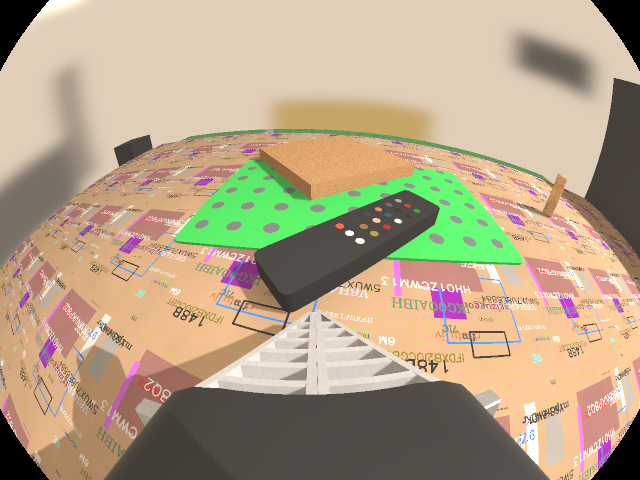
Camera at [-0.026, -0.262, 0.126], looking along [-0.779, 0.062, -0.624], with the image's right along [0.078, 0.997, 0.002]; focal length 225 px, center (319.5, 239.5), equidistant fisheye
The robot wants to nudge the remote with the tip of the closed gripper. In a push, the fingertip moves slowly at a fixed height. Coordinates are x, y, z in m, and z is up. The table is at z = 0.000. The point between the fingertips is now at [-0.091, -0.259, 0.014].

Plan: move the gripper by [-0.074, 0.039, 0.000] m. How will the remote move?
It slides, and turns clockwise by about 15° (seen from above).

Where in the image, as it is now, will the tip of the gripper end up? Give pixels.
[358, 238]

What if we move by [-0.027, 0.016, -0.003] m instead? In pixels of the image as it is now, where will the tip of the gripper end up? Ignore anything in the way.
[337, 288]

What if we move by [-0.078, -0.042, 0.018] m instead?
[254, 221]
